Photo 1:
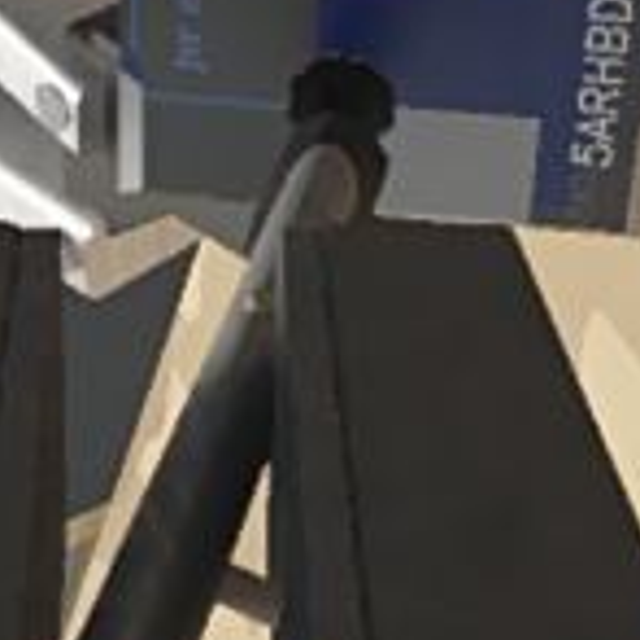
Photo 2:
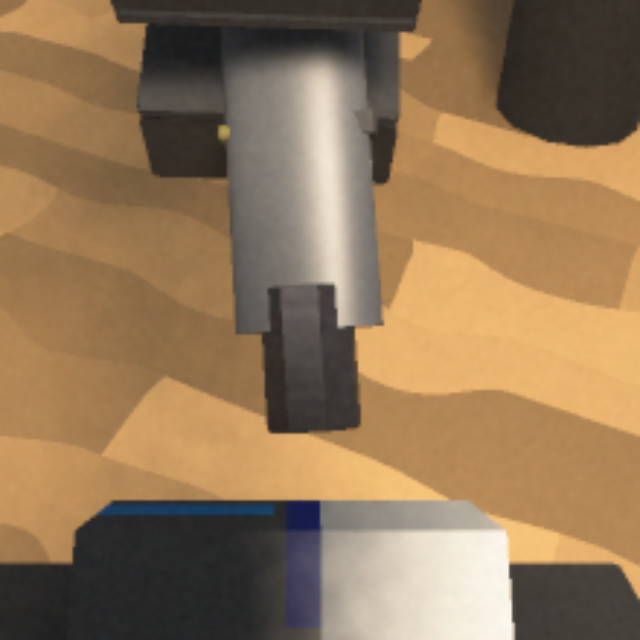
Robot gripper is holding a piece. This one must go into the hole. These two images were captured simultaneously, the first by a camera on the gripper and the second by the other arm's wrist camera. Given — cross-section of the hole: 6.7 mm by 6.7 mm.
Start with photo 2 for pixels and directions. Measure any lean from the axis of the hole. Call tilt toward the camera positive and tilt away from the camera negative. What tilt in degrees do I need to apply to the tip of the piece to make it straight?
+11°
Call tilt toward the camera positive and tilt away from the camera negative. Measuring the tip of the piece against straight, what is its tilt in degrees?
-11°
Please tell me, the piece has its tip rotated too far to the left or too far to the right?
Too far to the right.
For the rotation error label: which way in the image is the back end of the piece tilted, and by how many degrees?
Left, 3°
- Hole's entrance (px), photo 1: [341, 103]
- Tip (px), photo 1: [339, 157]
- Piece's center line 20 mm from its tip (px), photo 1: [252, 368]
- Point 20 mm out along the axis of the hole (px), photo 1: [331, 320]
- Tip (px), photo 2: [314, 429]
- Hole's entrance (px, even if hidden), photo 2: [315, 515]
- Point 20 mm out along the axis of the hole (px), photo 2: [313, 234]
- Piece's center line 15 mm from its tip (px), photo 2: [301, 216]
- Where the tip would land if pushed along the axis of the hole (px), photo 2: [315, 515]
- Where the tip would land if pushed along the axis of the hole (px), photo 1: [341, 103]
